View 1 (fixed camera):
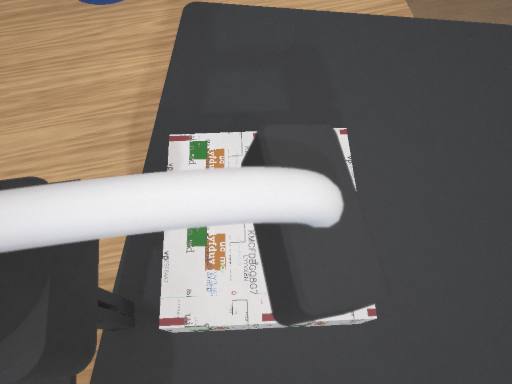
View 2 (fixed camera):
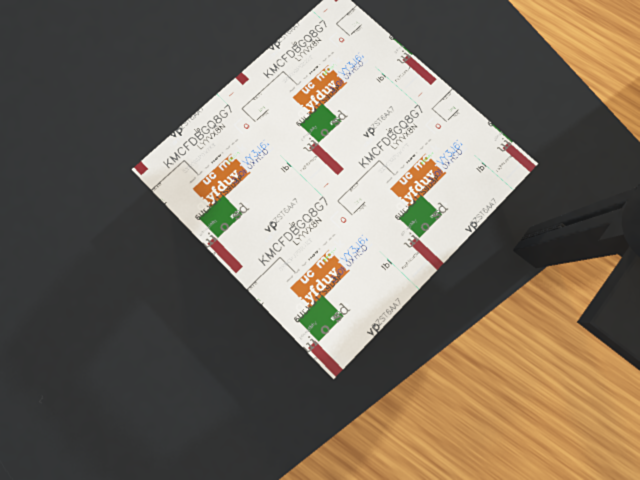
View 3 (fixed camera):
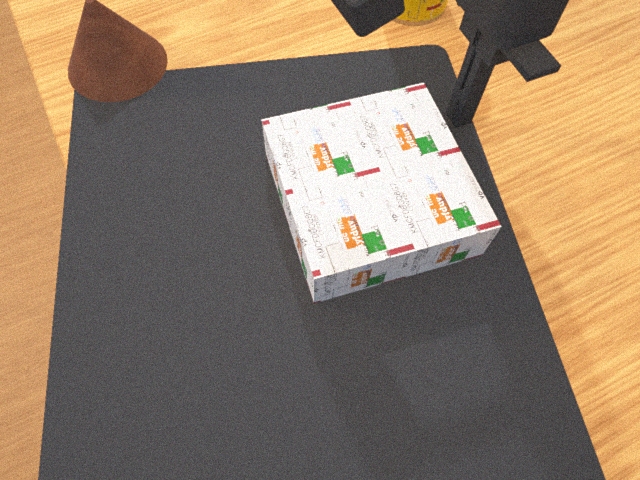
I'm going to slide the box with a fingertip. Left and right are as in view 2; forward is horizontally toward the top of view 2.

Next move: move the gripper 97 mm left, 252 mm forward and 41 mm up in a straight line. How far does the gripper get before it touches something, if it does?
About 28 mm
